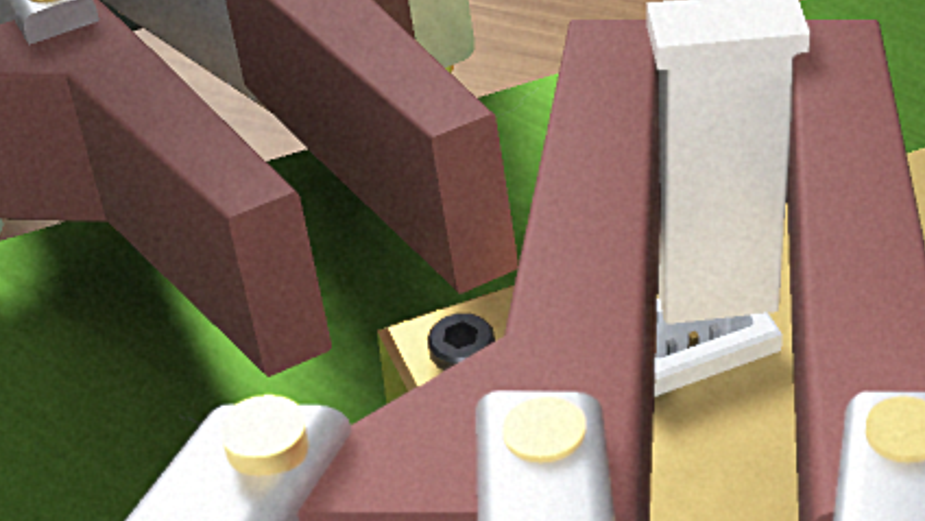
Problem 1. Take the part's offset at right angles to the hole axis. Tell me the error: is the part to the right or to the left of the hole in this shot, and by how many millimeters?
To the right, 2 millimeters

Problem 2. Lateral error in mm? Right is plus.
2 mm

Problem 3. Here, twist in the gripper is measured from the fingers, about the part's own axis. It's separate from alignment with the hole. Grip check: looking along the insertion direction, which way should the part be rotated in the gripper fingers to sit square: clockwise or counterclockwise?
Clockwise

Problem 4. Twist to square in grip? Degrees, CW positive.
+10°

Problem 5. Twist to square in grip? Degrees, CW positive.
+10°

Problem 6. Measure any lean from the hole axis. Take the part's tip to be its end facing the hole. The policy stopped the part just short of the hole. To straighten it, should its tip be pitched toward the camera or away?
Its tip should be pitched away from the camera.

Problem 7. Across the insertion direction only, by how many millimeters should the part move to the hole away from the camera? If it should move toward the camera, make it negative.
+6 mm

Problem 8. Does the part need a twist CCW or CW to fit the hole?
It needs a 16° twist CCW.

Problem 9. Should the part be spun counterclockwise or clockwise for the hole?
Counterclockwise
